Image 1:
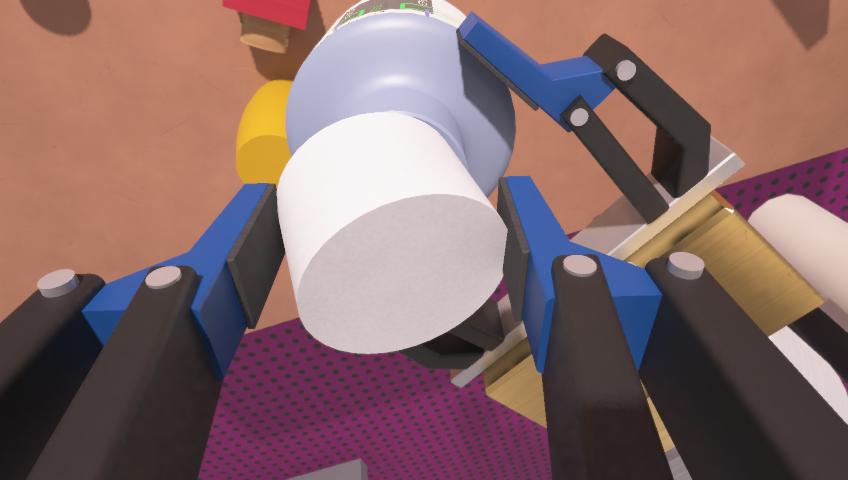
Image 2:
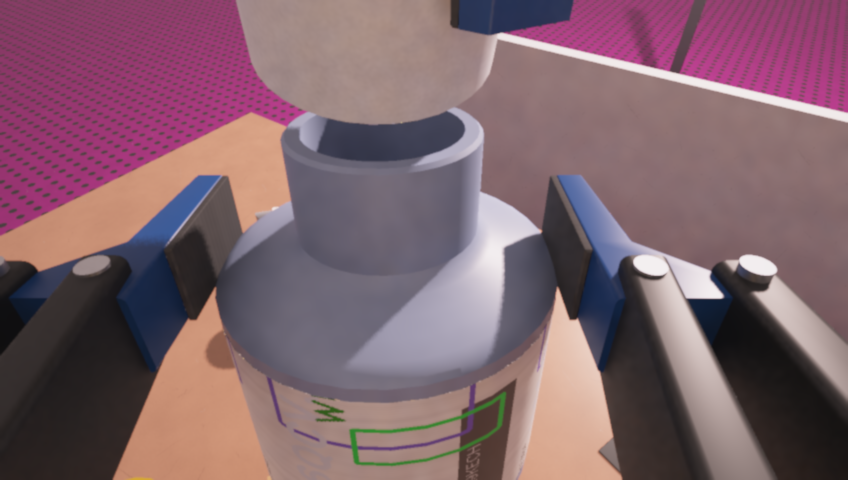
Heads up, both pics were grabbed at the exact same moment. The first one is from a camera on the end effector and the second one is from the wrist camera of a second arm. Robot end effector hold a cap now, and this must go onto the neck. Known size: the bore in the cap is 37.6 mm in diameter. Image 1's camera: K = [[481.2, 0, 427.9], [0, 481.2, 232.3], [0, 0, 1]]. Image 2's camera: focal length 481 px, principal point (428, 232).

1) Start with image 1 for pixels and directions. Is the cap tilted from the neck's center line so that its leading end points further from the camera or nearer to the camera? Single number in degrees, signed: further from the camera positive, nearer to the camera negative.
-7

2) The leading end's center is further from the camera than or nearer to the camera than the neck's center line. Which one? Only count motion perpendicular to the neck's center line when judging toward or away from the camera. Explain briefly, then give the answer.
Image 1: leading end at (371, 195), neck at (398, 180)
Image 2: leading end at (374, 44), neck at (383, 127)
Let g be the gap along the axis, d the offset away from image 1's camera, and s the offset to the right in image 1
s ≈ -5.9 mm
In image 1 it looks 3.8 mm out along the axis: 0.45 g + 0.89 d + 0.05 s = 3.8
In image 2 it looks 14.1 mm out along the axis: 0.94 g - 0.15 d - 0.32 s = 14.1
Solving: g = 12.7 mm, d = -1.8 mm
Answer: nearer

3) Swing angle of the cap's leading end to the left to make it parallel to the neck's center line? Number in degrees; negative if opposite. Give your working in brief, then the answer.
Leading end at (371, 195)
20 mm back along its center line: (397, 255)
If it were straight, that would be at (362, 245)
The difference has a component of 36.4 px to the right
At about 5.16 px/mm, that's 36.4 / 5.16 = 7.1 mm
Its tail end leans asin(7.1 / 20) = 21° that way, so its leading end points to the left
Answer: -21

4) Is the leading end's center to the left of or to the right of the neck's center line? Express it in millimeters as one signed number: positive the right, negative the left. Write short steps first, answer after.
Leading end at (371, 195), neck at (398, 180)
Gap along the axis ≈ 12.8 mm
Pushed straight on, it lands at (375, 170)
Its miss has a component of 23.7 px to the left
Scale that way ≈ 4.02 px/mm
Offset = 23.7 / 4.02 = 5.9 mm
Answer: -5.9
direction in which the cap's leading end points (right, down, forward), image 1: [-0.35, -0.64, 0.68]
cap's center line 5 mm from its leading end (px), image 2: (373, 17)
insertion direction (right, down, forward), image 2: [0.00, 0.84, 0.54]
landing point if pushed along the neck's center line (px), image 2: (378, 115)

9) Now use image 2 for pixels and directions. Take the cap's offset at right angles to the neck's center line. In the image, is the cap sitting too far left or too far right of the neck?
Left

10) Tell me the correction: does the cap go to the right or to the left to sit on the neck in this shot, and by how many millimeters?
To the right, 0.7 millimeters

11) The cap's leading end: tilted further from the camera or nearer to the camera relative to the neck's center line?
further

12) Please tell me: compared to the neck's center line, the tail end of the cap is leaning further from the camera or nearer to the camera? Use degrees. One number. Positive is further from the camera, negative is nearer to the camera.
-22
